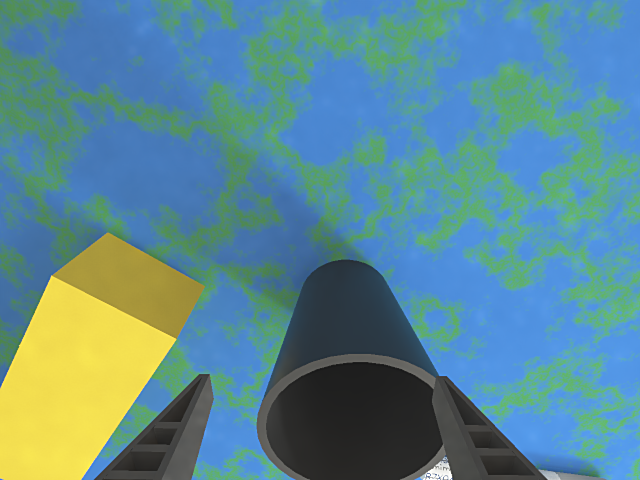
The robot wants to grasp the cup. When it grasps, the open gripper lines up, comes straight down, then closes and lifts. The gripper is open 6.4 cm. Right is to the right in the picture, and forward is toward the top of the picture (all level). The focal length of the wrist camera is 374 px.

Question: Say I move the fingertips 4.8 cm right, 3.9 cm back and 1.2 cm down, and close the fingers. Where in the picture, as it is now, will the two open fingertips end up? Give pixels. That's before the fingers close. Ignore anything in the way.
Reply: (366, 440) and (544, 442)

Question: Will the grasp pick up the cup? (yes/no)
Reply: no
